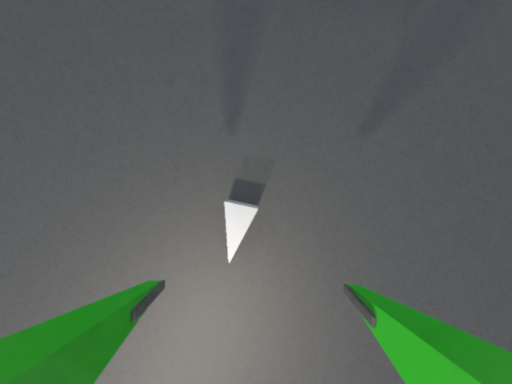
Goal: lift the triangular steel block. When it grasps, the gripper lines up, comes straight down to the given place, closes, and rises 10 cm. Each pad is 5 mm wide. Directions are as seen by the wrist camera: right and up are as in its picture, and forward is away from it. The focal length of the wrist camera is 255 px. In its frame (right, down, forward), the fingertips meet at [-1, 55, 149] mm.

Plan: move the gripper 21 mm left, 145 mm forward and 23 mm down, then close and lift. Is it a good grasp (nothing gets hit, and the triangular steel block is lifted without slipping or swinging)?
No

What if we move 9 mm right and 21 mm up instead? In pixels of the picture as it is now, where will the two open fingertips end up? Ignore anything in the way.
[180, 248] and [358, 252]

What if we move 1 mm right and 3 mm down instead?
[167, 289] and [345, 293]

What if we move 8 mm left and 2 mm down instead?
[150, 288] and [328, 292]

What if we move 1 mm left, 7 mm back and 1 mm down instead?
[159, 289] and [345, 294]
